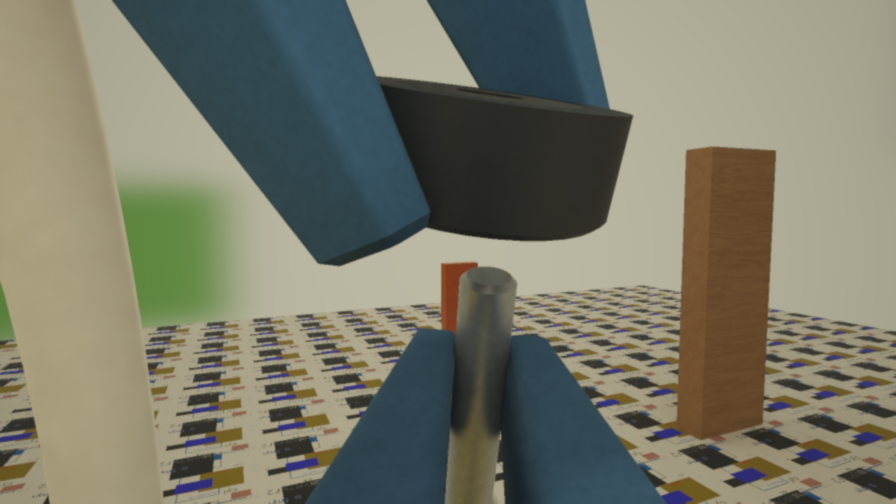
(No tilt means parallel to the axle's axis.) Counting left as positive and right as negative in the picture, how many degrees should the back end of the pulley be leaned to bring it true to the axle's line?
4.4°

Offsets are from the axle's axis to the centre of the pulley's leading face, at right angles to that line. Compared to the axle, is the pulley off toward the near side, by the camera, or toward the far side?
Toward the far side, 1.6 mm.

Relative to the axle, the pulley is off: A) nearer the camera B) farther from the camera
B

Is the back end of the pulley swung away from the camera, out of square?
Yes

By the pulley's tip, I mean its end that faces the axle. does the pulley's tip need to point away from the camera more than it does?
yes

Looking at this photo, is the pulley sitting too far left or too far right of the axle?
It's sitting too far left.

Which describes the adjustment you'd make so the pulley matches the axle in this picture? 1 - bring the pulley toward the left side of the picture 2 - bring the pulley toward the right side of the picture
2

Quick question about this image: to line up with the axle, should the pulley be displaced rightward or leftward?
It should be displaced rightward.
